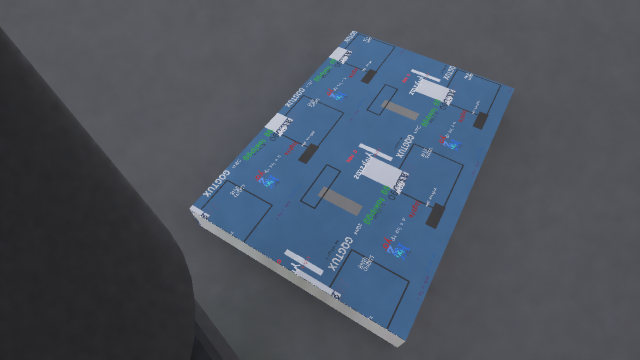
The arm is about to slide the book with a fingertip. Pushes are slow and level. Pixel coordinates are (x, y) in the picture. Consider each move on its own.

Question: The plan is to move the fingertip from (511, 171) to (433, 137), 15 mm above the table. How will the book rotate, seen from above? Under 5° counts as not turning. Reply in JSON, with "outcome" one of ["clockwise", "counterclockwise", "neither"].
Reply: {"outcome": "counterclockwise"}

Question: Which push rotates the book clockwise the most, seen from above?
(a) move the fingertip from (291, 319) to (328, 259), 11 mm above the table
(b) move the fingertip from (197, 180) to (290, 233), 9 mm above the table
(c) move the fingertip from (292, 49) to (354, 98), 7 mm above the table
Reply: (c)

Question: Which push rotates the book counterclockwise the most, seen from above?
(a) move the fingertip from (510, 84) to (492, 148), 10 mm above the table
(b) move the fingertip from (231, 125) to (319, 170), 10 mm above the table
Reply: (b)

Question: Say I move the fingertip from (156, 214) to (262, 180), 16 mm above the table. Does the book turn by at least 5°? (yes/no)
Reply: yes

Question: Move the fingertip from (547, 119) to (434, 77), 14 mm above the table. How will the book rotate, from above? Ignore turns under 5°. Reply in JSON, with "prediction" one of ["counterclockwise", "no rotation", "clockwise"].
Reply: {"prediction": "counterclockwise"}

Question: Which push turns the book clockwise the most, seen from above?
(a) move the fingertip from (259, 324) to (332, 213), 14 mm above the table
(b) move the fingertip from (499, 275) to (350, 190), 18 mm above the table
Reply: (b)
